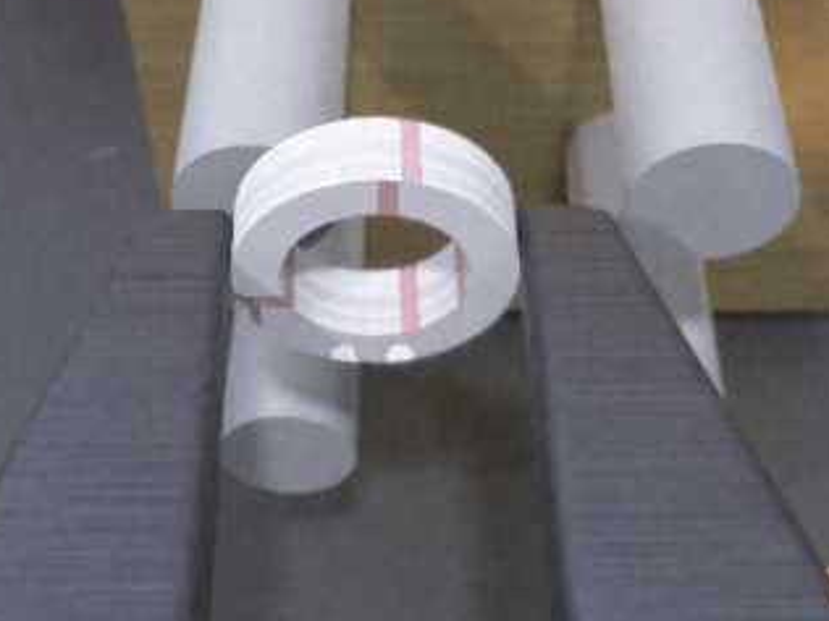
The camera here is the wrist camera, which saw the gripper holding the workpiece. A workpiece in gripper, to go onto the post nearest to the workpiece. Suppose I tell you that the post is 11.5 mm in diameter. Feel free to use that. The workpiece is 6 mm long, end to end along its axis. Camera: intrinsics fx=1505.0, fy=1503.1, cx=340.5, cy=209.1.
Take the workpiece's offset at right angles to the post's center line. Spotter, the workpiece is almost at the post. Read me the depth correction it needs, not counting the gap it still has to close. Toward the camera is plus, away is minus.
-3 mm

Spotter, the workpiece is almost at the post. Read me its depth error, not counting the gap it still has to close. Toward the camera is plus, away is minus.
+3 mm

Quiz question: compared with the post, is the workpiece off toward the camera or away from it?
Toward it

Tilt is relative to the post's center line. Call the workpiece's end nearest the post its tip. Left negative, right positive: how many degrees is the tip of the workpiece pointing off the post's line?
-3°

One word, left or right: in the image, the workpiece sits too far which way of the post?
right

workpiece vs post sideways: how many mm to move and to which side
8 mm, left
